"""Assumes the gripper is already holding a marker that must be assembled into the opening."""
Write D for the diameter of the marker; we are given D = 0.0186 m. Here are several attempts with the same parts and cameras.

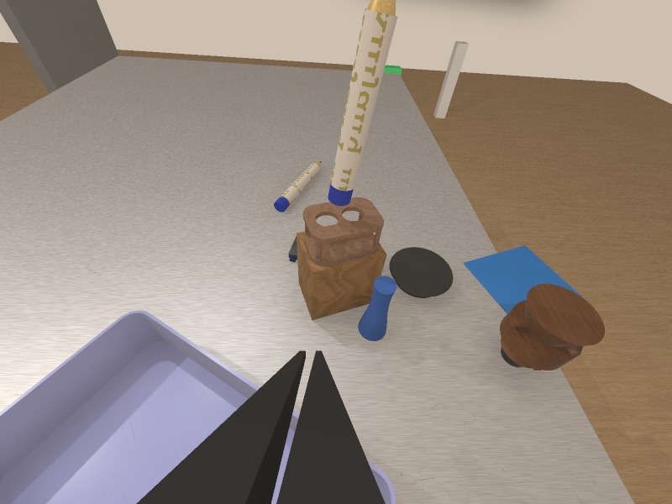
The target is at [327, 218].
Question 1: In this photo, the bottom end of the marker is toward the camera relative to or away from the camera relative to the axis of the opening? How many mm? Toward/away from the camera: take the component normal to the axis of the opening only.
away, 1.2 mm
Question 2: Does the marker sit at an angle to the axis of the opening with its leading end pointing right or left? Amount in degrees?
left, 7°
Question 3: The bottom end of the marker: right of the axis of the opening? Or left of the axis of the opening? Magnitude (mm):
right, 8.8 mm

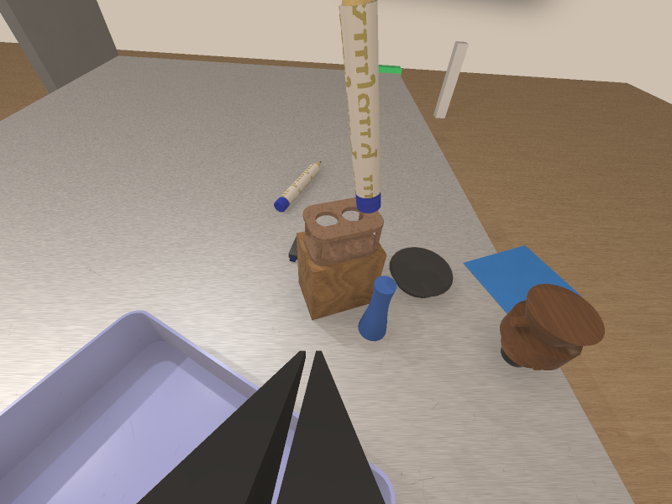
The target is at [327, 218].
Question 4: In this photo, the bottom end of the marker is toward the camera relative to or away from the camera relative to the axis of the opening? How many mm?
toward, 10.8 mm
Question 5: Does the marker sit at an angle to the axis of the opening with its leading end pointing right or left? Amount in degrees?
right, 11°
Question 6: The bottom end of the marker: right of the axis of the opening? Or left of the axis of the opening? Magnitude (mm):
right, 32.6 mm

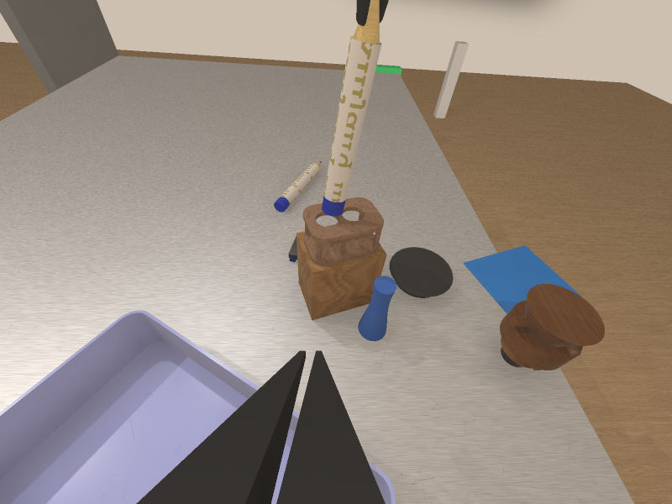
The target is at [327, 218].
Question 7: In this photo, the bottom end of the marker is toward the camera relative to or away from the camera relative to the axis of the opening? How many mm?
away, 4.2 mm
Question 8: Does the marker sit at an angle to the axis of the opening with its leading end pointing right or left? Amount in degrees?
left, 6°
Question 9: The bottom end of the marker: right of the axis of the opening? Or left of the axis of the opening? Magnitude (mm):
right, 4.0 mm
